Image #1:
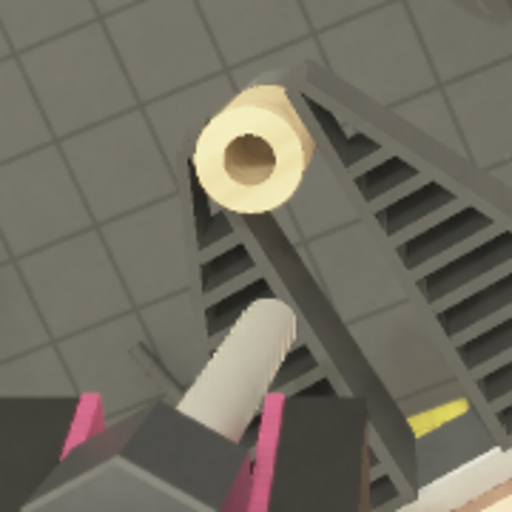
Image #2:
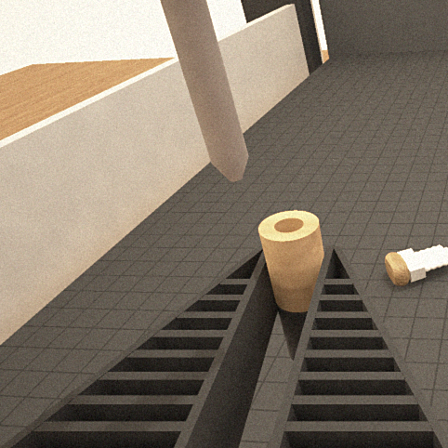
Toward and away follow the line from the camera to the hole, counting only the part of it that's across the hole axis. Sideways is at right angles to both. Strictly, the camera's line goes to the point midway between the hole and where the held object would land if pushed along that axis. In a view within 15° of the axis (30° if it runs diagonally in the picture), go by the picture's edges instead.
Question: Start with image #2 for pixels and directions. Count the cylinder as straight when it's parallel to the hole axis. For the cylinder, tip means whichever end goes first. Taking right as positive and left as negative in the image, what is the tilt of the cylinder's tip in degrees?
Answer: 2°

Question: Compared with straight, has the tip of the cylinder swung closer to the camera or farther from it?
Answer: closer

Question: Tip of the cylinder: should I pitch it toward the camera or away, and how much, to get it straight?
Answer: Away, 3°

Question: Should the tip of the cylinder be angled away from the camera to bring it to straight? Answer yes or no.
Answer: yes

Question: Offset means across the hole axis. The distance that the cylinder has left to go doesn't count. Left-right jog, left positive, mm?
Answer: -9 mm

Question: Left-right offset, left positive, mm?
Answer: 9 mm

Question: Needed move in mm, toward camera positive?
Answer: -15 mm
